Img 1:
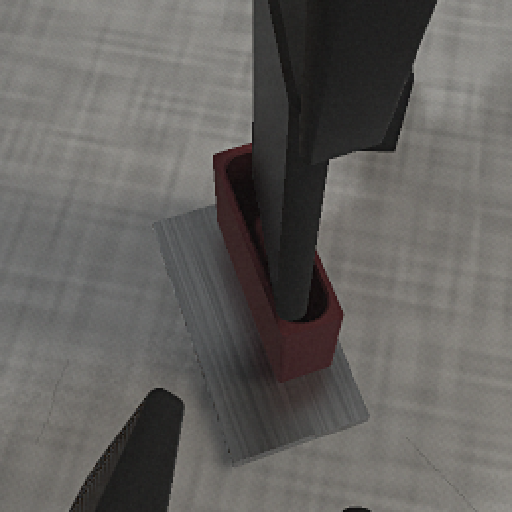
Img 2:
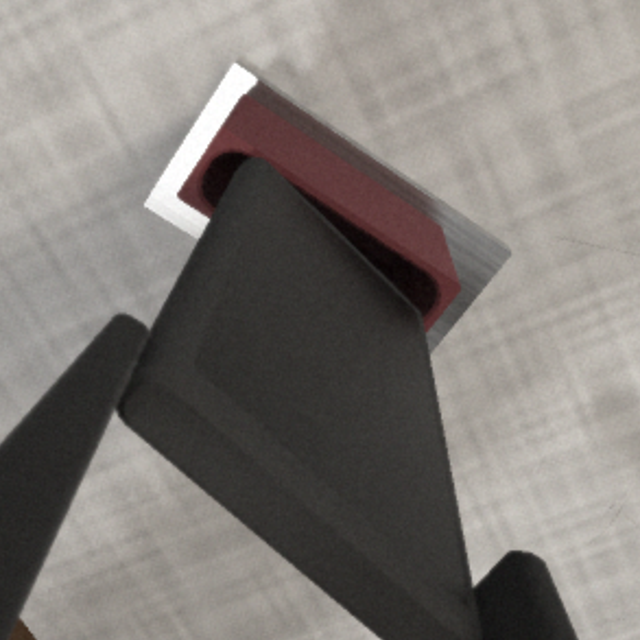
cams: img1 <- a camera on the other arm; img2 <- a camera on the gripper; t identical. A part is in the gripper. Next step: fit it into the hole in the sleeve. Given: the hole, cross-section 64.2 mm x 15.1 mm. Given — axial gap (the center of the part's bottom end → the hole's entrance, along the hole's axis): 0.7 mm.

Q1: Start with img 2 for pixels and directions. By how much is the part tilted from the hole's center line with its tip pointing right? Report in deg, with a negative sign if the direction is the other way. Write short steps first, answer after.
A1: Tip at [331, 249]
50 mm back along its center line: [324, 337]
If it were straight, that would be at [326, 342]
The difference has a component of 2.5 px left
At about 5.44 px/mm, that's 2.5 / 5.44 = 0.5 mm
Its rear end leans asin(0.5 / 50) = 1° that way, so its tip points right
Answer: 1

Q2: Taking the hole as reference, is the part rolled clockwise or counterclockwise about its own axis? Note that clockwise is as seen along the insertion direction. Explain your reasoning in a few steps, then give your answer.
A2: Across its tip, its midline runs from [247, 167] to [410, 326]
Matched to the hole, that would run from [232, 184] to [424, 311]
So it's rolled about 11° clockwise
Answer: Clockwise

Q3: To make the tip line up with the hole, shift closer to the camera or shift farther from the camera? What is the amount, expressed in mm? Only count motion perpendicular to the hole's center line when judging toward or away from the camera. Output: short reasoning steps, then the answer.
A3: Img 2: tip at [331, 249], hole at [321, 242]
Img 1: tip at [278, 238], hole at [275, 232]
Let g be the gap along the axis, d the offset away from img 2's camera, and s the offset to the right in img 2
s ≈ 2.4 mm
In img 2 it looks 1.4 mm out along the axis: 0.34 g + 0.94 d - 0.02 s = 1.4
In img 1 it looks -1.9 mm out along the axis: 0.46 g - 0.71 d - 0.53 s = -1.9
Solving: g = 0.6 mm, d = 1.3 mm
Answer: 1.3 mm closer

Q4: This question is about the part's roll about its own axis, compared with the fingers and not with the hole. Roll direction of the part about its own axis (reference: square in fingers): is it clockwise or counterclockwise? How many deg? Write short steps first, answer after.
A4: Across its tip, its midline runs from [247, 167] to [410, 326]
Square in the fingers, that would run from [232, 184] to [424, 311]
So it's rolled about 11° clockwise
Answer: 11° clockwise

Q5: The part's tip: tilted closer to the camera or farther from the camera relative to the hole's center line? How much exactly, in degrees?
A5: 1° farther

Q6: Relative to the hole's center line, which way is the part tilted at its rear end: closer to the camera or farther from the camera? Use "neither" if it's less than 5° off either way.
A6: neither

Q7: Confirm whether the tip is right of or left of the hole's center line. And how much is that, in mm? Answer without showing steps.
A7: 2.4 mm right

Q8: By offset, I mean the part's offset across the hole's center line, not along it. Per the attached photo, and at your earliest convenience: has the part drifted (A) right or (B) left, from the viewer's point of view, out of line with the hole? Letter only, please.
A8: A
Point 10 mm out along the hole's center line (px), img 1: [275, 217]
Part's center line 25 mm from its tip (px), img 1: [280, 198]
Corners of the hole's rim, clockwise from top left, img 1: [221, 159], [264, 146], [333, 311], [287, 326]
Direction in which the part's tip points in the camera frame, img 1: [-0.02, 0.45, 0.89]
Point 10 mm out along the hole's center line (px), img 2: [320, 257]
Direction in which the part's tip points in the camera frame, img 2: [0.01, -0.33, 0.94]
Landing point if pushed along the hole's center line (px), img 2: [331, 248]
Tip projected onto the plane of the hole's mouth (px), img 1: [278, 239]

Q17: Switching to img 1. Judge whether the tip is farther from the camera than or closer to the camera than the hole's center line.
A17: Closer

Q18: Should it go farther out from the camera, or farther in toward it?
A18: Farther out from the camera, 2.5 mm.
